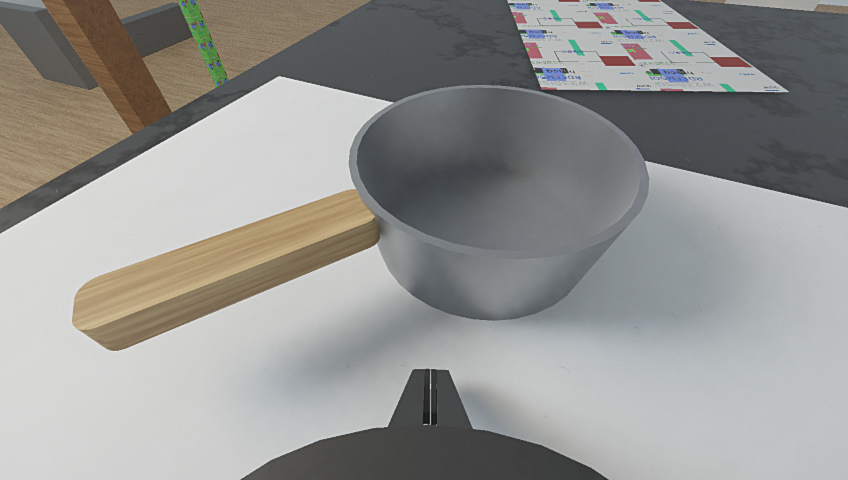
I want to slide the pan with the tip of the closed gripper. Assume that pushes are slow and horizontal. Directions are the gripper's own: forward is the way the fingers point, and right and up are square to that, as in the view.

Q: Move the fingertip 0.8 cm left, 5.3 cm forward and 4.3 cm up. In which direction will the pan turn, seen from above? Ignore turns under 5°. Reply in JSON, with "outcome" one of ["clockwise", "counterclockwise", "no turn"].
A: {"outcome": "clockwise"}
